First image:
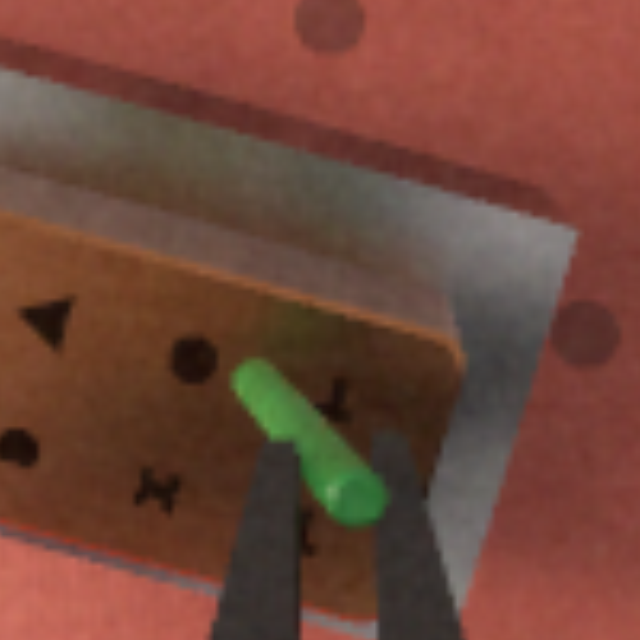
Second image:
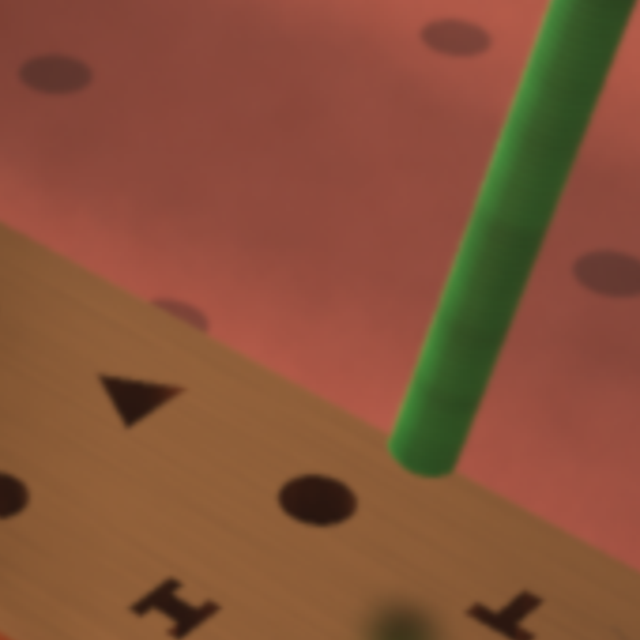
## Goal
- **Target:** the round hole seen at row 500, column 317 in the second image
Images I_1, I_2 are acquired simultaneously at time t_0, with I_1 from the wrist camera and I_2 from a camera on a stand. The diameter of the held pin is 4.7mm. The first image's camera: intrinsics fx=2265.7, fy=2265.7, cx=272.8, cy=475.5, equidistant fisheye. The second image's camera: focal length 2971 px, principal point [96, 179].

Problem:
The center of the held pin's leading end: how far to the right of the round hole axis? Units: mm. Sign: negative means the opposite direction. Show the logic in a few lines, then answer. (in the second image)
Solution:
Tip at [420, 459], round hole at [317, 500]
Gap along the axis ≈ 6.9 mm
Pushed straight in, it lands at [409, 540]
Its miss has a component of 96.2 px to the right
Scale that way ≈ 15.07 px/mm
Offset = 96.2 / 15.07 = 6.4 mm
Answer: 6.4

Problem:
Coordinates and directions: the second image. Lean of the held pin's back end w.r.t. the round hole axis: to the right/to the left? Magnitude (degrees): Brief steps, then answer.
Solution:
Tip at [420, 459]
30 mm back along its center line: [561, 85]
If it were straight, that would be at [475, 65]
The difference has a component of 88.4 px to the right
At about 17.04 px/mm, that's 88.4 / 17.04 = 5.2 mm
Its back end leans asin(5.2 / 30) = 10° that way, so its tip points to the left
Answer: Right, 10°

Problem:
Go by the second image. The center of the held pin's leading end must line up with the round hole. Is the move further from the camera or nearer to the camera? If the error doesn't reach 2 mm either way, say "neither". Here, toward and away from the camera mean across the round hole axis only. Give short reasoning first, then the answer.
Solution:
Tip at [420, 459], round hole at [317, 500]
Gap along the axis ≈ 6.9 mm
Pushed straight in, it lands at [409, 540]
Its miss has a component of 27.8 px nearer to the camera
Scale that way ≈ 9.63 px/mm
Offset = 27.8 / 9.63 = 2.9 mm
Answer: Further
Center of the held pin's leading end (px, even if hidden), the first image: [255, 380]
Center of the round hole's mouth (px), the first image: [193, 359]
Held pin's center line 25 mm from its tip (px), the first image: [288, 418]
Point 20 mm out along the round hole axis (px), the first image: [178, 394]
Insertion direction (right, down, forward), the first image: [0.04, -0.22, 0.97]
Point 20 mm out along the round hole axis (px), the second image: [345, 257]
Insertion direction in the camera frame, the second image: [-0.05, 0.83, 0.55]
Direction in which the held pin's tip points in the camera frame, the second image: [-0.21, 0.79, 0.57]
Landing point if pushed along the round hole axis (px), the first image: [258, 368]

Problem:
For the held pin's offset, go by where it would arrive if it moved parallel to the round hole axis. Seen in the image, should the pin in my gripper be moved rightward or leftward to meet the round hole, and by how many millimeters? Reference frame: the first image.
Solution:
Leftward, 6.9 mm
